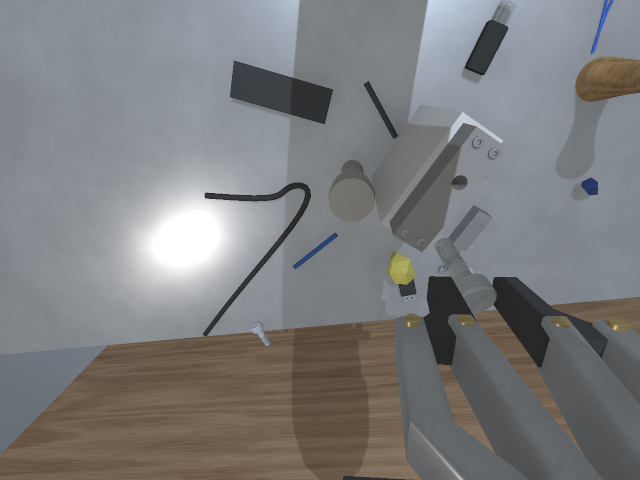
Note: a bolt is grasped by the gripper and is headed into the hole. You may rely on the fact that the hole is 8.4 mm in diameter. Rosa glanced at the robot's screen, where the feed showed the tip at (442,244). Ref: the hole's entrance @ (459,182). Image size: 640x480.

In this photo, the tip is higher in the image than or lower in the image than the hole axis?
lower
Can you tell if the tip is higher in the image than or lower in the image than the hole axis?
lower
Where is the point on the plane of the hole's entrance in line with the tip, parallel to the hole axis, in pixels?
(424,213)
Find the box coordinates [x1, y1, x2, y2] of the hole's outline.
[451, 175, 467, 190]
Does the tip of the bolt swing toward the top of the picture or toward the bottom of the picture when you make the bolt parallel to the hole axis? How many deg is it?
down, 13 degrees
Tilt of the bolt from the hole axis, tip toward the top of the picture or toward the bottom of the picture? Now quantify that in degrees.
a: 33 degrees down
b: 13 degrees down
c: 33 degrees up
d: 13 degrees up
d
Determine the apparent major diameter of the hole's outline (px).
17 px
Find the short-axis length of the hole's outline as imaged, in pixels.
14 px
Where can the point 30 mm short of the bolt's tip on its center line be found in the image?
(472,294)
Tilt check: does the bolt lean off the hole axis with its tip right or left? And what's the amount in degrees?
left, 9 degrees
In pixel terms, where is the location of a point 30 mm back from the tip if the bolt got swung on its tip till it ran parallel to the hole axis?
(464,280)
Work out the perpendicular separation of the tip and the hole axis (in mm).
24 mm
